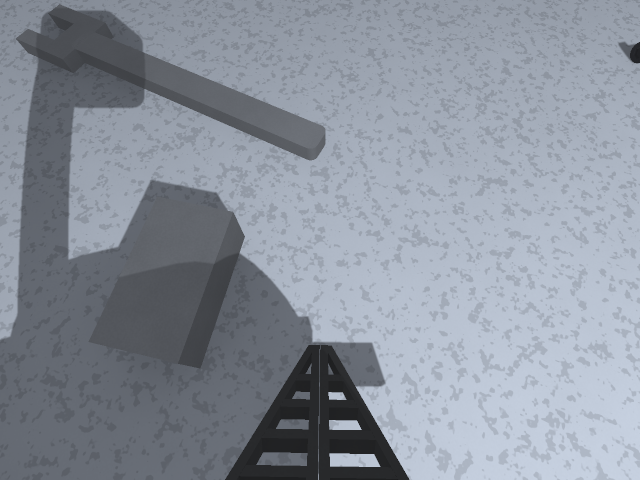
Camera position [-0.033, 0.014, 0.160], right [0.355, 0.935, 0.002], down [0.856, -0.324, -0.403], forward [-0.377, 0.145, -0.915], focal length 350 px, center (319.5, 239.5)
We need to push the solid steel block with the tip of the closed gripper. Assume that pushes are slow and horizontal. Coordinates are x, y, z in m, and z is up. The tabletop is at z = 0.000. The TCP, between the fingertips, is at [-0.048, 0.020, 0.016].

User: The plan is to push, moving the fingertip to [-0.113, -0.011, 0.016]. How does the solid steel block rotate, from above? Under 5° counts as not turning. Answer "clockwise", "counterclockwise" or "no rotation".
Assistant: counterclockwise

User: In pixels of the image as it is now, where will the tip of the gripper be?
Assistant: [205, 233]

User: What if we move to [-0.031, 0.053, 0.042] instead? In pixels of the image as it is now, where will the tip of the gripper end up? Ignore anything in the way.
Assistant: [435, 350]

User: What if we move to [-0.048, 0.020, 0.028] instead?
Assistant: [320, 346]

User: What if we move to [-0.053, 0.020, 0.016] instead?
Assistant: [314, 335]

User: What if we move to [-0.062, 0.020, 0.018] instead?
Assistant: [307, 314]

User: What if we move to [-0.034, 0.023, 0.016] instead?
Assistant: [341, 380]
